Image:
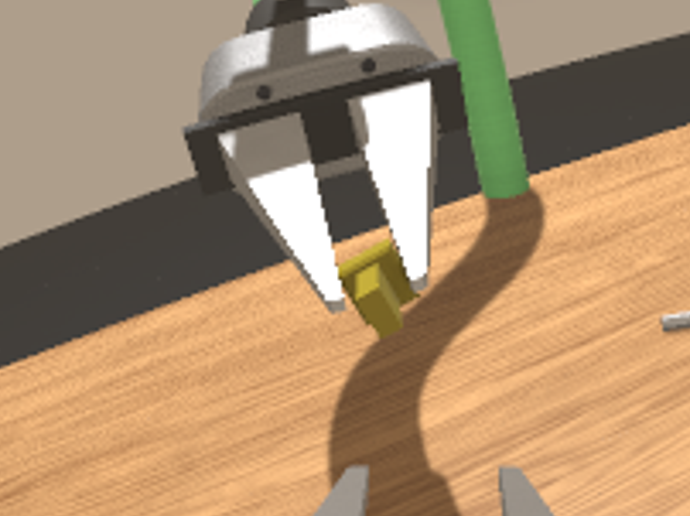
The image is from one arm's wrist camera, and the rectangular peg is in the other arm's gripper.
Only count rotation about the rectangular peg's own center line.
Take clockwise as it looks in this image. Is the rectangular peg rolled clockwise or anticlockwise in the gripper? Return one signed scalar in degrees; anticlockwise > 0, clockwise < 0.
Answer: 16
